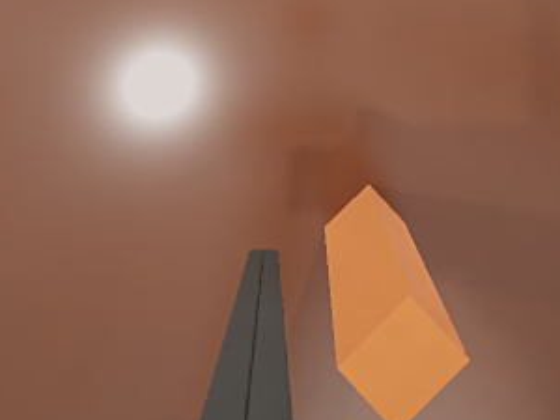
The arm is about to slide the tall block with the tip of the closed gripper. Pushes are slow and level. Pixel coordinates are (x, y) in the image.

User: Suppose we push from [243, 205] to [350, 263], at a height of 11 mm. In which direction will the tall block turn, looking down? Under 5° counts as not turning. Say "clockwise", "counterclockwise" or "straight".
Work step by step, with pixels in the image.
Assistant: In the image, it goes mostly right.
The center of mass is at [379, 277]. Projected to the push's height, it's at [367, 235].
The push's line passes below the center of mass.
Pushing right, below the center of mass, turns it counterclockwise.
Answer: counterclockwise
